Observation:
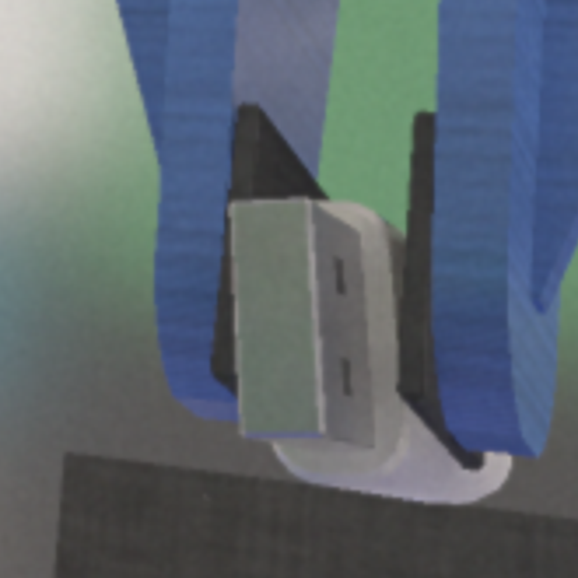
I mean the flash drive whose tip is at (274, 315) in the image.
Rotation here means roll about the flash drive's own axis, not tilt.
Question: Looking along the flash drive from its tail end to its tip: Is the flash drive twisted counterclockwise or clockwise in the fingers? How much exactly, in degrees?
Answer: Clockwise, 6°
